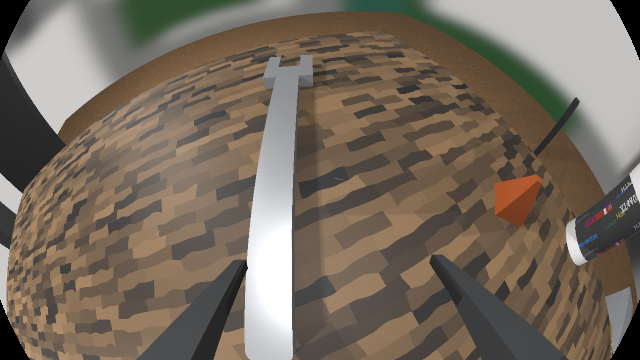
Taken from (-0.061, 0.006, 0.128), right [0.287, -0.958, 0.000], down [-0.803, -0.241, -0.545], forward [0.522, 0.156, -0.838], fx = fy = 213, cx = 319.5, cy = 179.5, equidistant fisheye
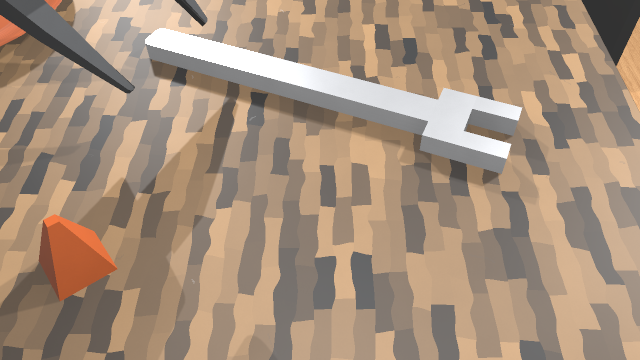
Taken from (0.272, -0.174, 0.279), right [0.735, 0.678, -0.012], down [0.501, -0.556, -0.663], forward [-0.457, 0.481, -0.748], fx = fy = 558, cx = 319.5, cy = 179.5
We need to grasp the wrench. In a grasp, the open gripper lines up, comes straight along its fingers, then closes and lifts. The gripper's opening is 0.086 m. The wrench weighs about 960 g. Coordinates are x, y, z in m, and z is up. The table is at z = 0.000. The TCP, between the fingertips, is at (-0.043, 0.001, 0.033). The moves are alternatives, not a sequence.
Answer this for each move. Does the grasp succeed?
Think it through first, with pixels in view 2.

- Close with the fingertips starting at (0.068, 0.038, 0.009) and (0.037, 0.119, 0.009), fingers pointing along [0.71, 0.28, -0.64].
Open fingertips: (315, 121) and (355, 53)
Their height above the table: 0.009 m
Way in: clear.
The fingers overlap it by 0.012 m from their tips.
Width at the pads: 0.025 m
Once gripped, the pads press on it head-on.
Weight: about 960 g
Center of mass: (331, 90)
The pads can hold that.
Answer: Yes

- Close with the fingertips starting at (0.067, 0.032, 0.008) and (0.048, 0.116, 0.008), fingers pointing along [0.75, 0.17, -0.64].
Open fingertips: (308, 126) and (363, 61)
Their height above the table: 0.008 m
Way in: clear.
The fingers overlap it by 0.013 m from their tips.
Width at the pads: 0.026 m
Once gripped, the pads press on it about 10° from head-on.
Weight: about 960 g
Center of mass: (331, 90)
The pads can hold that.
Answer: Yes
